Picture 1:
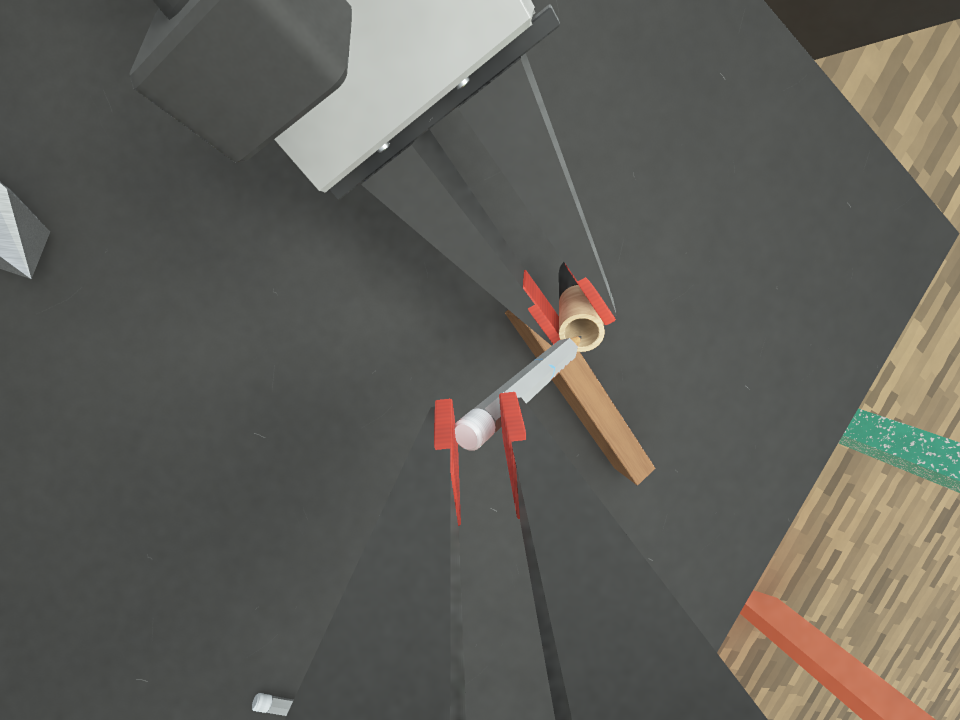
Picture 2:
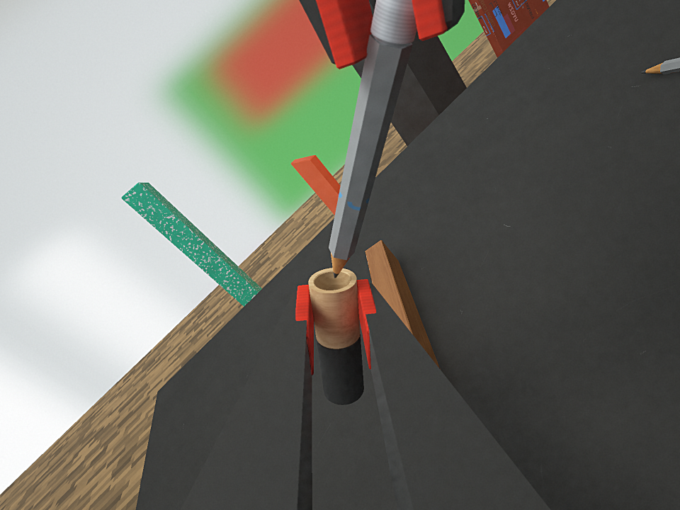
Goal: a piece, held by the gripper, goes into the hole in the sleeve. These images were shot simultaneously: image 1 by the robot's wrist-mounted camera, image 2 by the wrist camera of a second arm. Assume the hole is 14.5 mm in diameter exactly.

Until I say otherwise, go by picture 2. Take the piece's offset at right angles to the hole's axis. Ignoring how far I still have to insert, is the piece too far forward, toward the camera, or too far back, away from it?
It's too far back.
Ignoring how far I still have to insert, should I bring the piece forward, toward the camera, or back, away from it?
I should bring it forward.
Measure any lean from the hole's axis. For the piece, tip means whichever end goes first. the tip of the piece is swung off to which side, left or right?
left
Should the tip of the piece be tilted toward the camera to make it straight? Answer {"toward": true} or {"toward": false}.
{"toward": true}
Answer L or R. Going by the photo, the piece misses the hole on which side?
R
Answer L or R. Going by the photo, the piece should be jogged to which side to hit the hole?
L
